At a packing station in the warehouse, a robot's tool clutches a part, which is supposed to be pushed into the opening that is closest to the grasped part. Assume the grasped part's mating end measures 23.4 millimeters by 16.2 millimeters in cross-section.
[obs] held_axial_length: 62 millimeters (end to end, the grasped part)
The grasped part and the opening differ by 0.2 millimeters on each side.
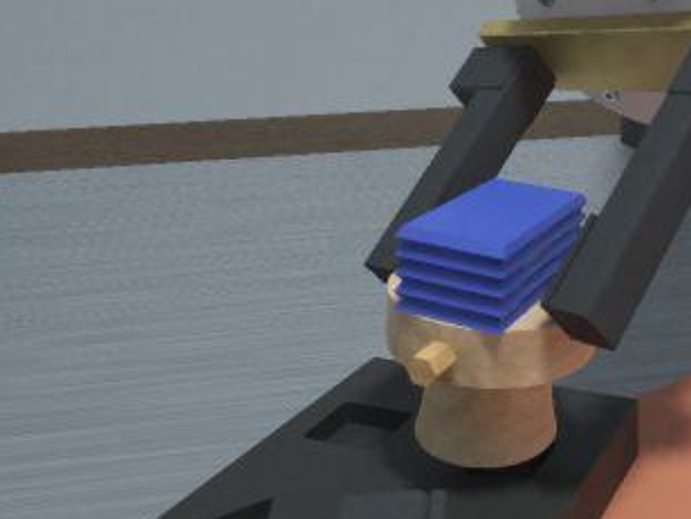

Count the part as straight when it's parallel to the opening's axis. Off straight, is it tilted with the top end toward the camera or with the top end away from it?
Top toward
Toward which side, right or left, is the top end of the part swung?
right
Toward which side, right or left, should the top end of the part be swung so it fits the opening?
left
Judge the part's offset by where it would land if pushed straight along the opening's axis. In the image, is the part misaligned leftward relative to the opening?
Yes
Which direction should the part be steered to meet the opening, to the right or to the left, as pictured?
It should be steered to the right.
